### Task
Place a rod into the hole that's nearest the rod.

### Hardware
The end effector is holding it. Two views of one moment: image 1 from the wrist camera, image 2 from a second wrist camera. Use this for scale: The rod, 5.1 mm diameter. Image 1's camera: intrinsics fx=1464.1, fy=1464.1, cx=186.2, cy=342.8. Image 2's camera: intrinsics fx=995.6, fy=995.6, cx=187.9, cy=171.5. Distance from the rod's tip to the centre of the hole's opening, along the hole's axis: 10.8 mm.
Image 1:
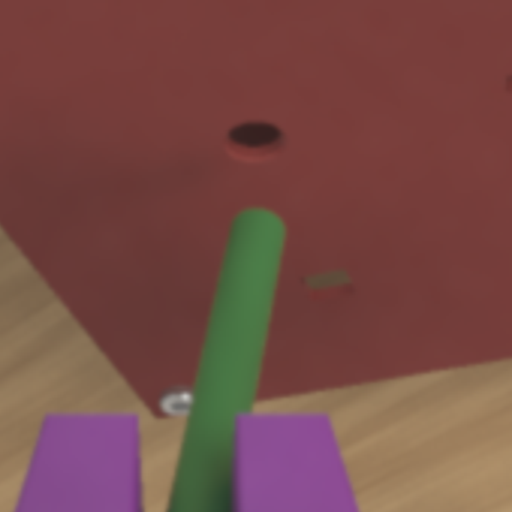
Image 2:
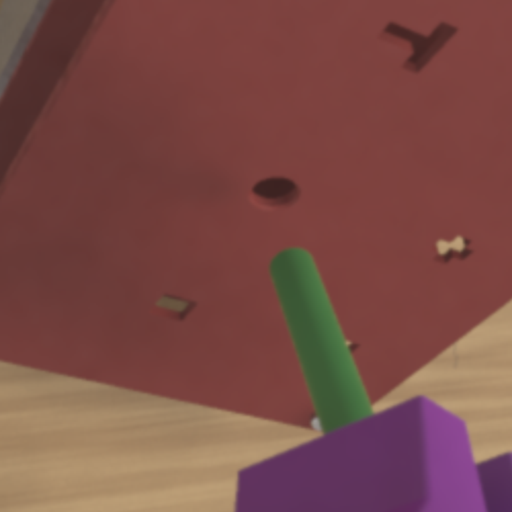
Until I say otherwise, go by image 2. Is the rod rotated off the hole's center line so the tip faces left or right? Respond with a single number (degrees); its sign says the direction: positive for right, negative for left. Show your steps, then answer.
Tip at (290, 263)
20 mm back along its center line: (334, 384)
If it were straight, that would be at (310, 424)
The difference has a component of 28.1 px right
At about 10.2 px/mm, that's 28.1 / 10.2 = 2.8 mm
Its back end leans asin(2.8 / 20) = 8° that way, so its tip points left
So: -8
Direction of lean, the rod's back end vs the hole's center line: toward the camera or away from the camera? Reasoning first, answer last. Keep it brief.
If it were straight, the rod would be seen about 55° from end-on
It's seen about 38° from end-on
Its back end leans 55 - 38 = 17° toward the camera, so its tip points away from the camera
So: toward
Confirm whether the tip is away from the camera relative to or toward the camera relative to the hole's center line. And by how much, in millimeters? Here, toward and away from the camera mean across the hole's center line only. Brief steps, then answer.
Image 2: tip at (290, 263), hole at (274, 194)
Image 1: tip at (258, 226), hole at (255, 142)
Let g be the gap along the axis, d the offset away from image 2's camera, and s the offset to the right in image 2
s ≈ 0.8 mm
In image 2 it looks 8.0 mm out along the axis: 0.77 g + 0.64 d = 8.0
In image 1 it looks 0.1 mm across the axis (right is positive): 0.79 d + 0.61 s = 0.1
Solving: g = 10.8 mm, d = -0.5 mm
So: toward, 0.5 mm
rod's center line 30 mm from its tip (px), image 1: (210, 460)
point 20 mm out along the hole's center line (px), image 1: (260, 315)
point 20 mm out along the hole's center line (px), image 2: (291, 336)
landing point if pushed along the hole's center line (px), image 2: (281, 190)
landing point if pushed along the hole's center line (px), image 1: (255, 136)
